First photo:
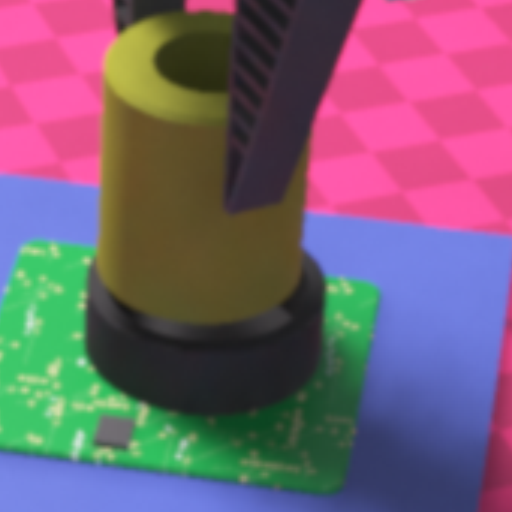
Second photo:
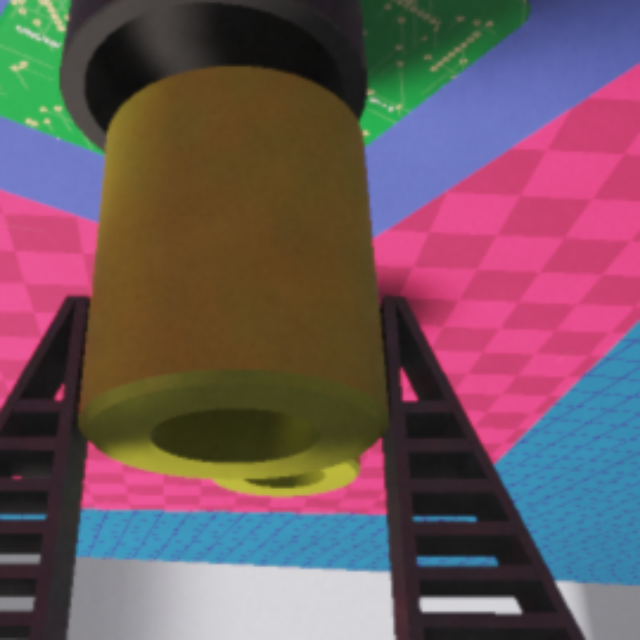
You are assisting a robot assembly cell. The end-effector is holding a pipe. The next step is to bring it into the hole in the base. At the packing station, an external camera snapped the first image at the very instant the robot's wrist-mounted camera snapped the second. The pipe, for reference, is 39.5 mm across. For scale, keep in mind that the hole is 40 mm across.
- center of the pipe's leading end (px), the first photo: (198, 262)
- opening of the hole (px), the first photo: (206, 281)
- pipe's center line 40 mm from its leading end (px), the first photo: (209, 85)
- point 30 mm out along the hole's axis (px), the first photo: (215, 151)
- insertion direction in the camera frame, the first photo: [-0.01, 0.76, 0.64]
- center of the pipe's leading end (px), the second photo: (236, 154)
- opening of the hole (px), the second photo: (214, 100)
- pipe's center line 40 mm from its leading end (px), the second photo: (235, 400)
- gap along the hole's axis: 7.5 mm
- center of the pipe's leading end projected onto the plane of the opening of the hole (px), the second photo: (236, 116)
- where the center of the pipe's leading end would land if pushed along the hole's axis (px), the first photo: (196, 294)
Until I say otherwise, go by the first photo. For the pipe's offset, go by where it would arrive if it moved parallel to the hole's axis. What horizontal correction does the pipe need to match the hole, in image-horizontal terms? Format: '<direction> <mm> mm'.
right 1.8 mm
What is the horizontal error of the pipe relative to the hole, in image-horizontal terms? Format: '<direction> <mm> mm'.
left 1.8 mm
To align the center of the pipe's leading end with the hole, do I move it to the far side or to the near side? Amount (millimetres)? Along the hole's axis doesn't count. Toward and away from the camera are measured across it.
far side, 4.8 mm
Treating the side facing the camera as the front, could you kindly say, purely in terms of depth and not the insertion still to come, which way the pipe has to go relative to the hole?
Toward the back
